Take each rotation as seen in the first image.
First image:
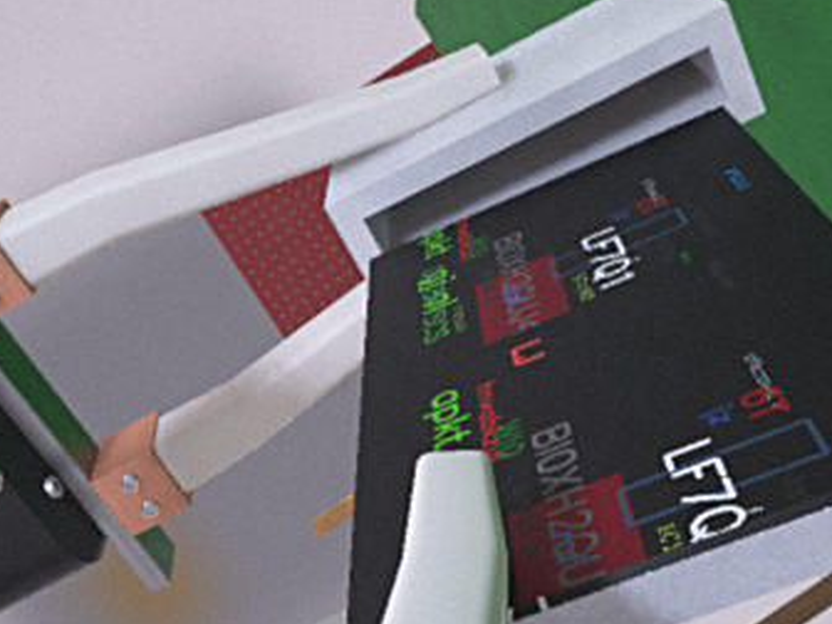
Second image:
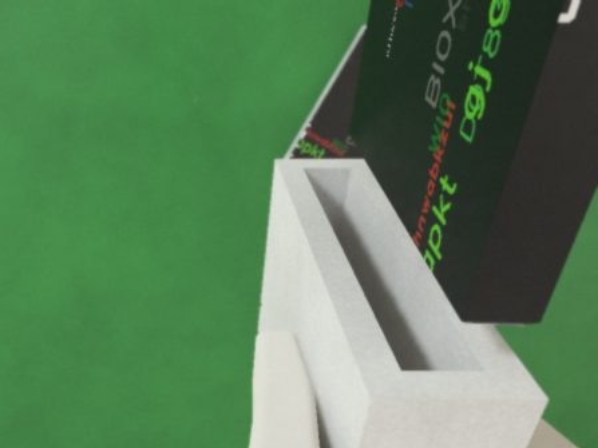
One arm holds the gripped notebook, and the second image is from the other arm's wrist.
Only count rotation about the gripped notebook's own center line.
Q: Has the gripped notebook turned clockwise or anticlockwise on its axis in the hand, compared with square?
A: Anticlockwise

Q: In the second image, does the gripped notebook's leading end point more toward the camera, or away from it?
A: Away
